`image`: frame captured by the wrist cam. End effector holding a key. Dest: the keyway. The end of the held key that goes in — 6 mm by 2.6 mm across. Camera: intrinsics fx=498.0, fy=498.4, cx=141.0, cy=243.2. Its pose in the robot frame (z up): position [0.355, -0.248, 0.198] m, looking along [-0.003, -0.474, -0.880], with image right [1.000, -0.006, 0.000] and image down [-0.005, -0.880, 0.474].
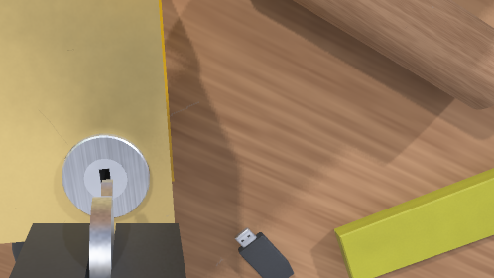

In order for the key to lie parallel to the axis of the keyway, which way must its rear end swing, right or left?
Left
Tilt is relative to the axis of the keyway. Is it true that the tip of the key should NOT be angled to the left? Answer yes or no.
yes
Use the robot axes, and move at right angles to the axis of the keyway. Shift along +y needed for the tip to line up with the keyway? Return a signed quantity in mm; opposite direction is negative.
-4
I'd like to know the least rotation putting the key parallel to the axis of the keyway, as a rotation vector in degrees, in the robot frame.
[-8, -2, 0]
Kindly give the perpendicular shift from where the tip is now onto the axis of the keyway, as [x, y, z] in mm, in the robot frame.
[-1.6, -4.4, 0.0]
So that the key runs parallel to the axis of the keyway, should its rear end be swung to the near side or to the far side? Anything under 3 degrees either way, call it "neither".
Near side
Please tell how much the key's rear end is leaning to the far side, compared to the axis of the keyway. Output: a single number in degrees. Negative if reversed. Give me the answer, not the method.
8
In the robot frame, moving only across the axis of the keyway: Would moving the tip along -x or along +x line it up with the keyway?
-x
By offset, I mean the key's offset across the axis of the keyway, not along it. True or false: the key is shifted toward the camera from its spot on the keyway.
True
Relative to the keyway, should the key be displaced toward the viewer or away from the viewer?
Away from the viewer
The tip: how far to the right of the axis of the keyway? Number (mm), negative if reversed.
1
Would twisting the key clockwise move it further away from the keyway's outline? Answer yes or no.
Yes
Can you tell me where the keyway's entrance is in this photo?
x=105, y=179
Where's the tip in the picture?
x=107, y=182
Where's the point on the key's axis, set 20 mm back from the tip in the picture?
x=105, y=228
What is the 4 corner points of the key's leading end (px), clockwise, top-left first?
x=102, y=179, x=113, y=179, x=113, y=185, x=102, y=185
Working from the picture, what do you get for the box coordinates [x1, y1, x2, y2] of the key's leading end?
[102, 179, 113, 185]
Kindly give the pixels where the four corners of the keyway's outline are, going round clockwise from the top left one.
x=98, y=169, x=109, y=168, x=112, y=189, x=102, y=190
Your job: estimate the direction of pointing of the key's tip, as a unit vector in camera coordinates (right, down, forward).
[-0.03, -0.60, 0.80]
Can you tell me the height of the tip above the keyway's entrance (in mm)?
14
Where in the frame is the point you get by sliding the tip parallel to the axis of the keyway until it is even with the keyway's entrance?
x=110, y=164
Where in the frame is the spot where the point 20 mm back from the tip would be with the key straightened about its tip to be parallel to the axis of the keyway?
x=102, y=217
